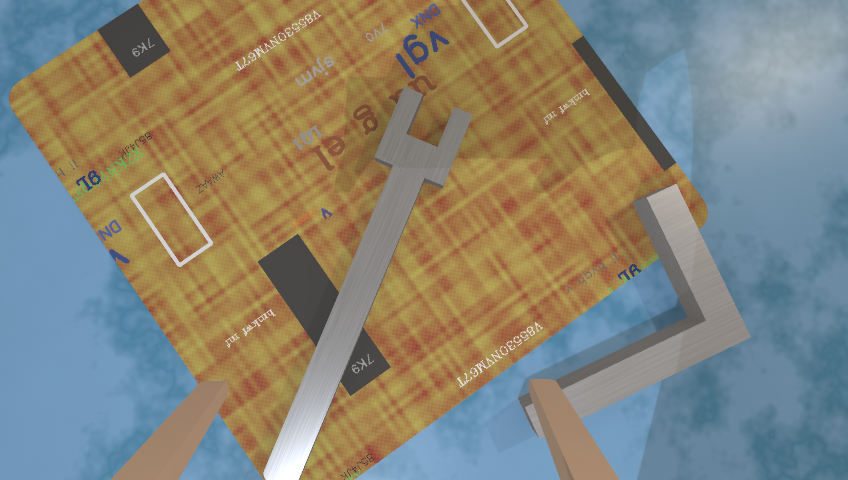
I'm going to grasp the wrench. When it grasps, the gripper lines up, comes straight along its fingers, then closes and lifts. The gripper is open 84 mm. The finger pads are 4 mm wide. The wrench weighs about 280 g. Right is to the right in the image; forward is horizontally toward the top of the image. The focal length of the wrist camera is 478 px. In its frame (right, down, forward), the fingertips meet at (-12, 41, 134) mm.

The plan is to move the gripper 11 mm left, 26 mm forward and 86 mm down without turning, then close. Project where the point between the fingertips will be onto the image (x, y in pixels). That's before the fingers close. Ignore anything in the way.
(370, 280)

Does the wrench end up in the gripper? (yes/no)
no

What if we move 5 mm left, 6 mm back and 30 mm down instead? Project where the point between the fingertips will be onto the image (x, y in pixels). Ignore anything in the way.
(371, 380)

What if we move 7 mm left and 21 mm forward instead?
(356, 310)

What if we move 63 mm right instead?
(603, 384)

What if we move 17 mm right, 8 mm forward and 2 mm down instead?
(438, 355)
